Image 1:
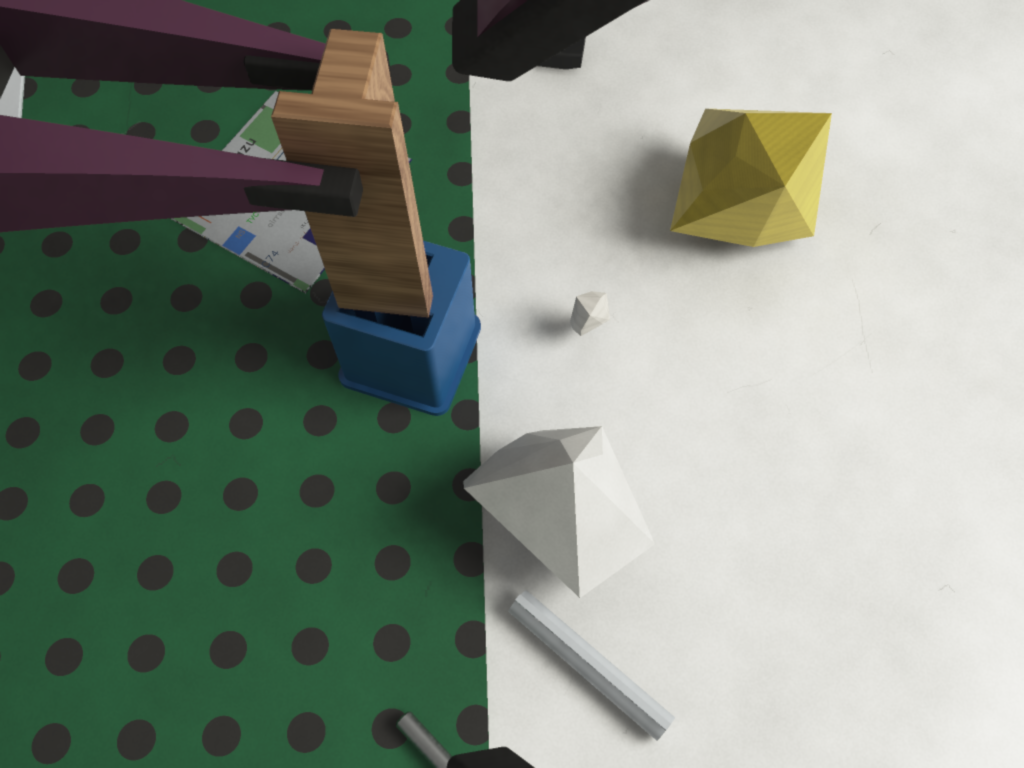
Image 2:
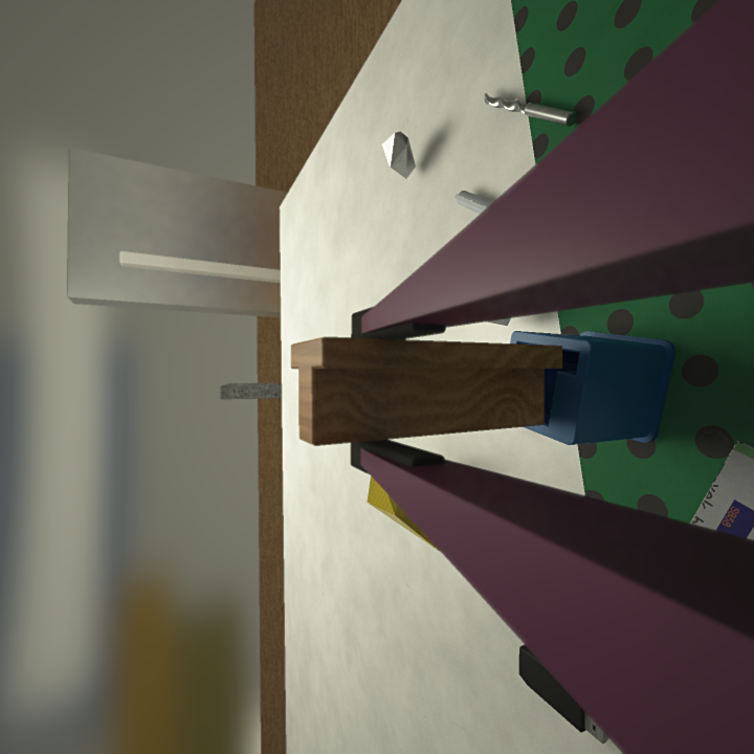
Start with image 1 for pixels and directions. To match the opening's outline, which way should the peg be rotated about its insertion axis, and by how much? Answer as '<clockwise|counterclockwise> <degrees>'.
clockwise 11
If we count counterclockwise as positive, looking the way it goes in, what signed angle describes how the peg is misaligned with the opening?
11°
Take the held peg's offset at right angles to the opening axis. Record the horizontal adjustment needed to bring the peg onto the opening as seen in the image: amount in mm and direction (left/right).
0.6 mm right
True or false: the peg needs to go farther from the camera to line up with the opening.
False
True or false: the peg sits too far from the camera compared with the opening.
True
